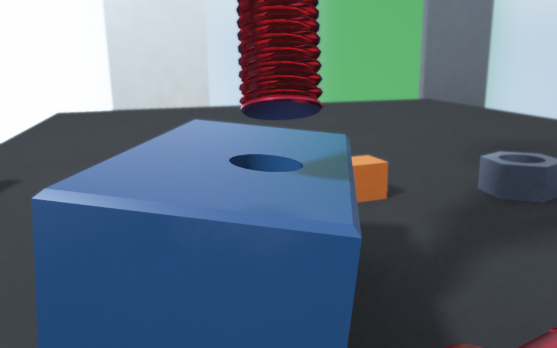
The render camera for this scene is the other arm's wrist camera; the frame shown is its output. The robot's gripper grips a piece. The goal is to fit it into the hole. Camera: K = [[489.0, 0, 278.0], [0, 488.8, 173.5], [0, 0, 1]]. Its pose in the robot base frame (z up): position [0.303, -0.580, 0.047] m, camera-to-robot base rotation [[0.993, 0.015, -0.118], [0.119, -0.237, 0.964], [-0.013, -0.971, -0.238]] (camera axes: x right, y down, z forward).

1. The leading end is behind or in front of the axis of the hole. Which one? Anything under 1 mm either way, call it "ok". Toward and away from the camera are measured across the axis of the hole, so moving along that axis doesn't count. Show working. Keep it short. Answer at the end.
Leading end at [281, 111], hole at [266, 162]
Gap along the axis ≈ 16.3 mm
Pushed straight in, it lands at [276, 178]
Its miss has a component of 15.3 px toward the viewer
Scale that way ≈ 0.93 px/mm
Offset = 15.3 / 0.93 = 16.5 mm
So: in front

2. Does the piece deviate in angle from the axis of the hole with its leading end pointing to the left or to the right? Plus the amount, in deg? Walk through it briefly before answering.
Leading end at [281, 111]
20 mm back along its center line: [278, 29]
If it were straight, that would be at [289, 22]
The difference has a component of 10.1 px to the left
At about 4.32 px/mm, that's 10.1 / 4.32 = 2.3 mm
Its back end leans asin(2.3 / 20) = 7° that way, so its leading end points to the right
So: right, 7°

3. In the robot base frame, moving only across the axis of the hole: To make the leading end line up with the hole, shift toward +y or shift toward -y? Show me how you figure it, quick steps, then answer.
Move to the right ≈ -2.8 mm, along [0.99, 0.11, -0.10]
Move away from the viewer ≈ 16.4 mm, along [-0.11, 0.99, 0.01]
y: -2.8 × 0.11 + 16.4 × 0.99 = 15.9 mm
So: +y

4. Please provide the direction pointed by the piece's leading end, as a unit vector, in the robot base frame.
[0.07, -0.34, -0.94]

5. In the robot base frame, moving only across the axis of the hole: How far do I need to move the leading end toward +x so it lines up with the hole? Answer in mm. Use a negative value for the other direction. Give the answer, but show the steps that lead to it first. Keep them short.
Move to the right ≈ -2.8 mm, along [0.99, 0.11, -0.10]
Move away from the viewer ≈ 16.4 mm, along [-0.11, 0.99, 0.01]
x: -2.8 × 0.99 + 16.4 × -0.11 = -4.6 mm
So: -4.6

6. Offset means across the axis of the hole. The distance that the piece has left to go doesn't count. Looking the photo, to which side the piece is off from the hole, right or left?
Right

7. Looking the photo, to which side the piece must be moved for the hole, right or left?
Left

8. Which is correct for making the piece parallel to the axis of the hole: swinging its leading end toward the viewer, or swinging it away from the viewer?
away

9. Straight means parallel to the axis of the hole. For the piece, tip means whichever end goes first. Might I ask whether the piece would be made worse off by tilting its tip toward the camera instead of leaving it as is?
Yes

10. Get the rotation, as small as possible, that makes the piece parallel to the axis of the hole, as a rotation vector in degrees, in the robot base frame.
[20, 9, -2]
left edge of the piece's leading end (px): [243, 112]
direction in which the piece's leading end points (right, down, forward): [0.04, 0.99, -0.11]
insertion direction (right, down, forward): [-0.08, 0.97, 0.25]
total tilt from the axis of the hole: 22°
